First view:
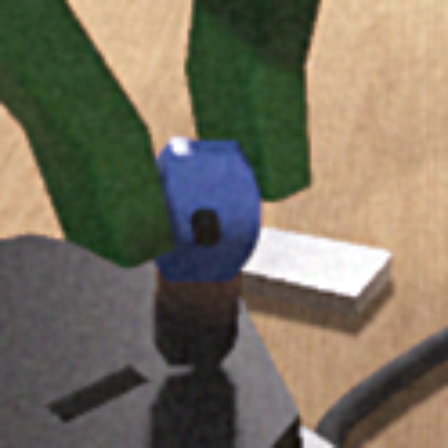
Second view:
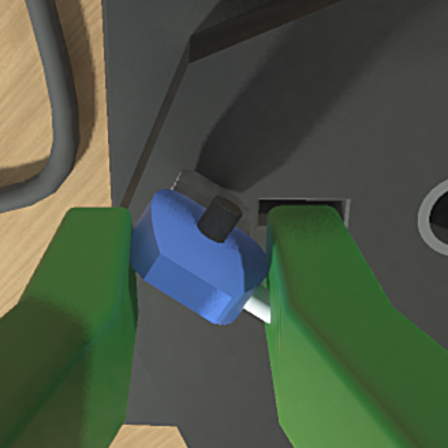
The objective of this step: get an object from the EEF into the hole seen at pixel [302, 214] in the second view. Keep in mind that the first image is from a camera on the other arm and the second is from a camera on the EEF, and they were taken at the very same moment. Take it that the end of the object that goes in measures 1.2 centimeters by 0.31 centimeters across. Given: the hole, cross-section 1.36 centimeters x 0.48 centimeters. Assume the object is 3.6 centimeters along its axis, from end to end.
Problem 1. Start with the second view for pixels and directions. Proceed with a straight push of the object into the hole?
No. Swing the object's back end 4° right and 9° away from the camera, pivoting on its tip. Turn it 30° counterclockwise, as seen from its back end. Move the object 12.7 mm right and 7.4 mm away from the camera. Then push it straight in.
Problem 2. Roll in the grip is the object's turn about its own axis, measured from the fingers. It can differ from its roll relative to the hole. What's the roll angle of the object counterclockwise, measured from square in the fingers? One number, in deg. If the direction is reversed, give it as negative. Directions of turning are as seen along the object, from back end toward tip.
-32
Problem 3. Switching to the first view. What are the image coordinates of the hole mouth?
(97, 393)
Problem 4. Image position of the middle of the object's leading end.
(193, 361)
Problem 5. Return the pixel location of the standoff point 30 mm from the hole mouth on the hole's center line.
(61, 210)
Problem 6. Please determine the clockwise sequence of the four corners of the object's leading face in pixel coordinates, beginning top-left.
(167, 358), (219, 357), (220, 365), (168, 366)
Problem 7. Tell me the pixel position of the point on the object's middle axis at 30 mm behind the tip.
(203, 185)
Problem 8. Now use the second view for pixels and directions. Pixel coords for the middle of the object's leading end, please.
(213, 189)
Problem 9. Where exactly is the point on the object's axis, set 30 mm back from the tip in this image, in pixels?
(193, 265)
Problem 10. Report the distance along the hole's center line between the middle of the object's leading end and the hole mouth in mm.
0.8 mm
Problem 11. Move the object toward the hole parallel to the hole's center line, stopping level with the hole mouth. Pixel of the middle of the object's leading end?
(213, 187)
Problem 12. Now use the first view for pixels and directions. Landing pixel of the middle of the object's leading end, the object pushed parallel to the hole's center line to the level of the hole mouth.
(194, 366)
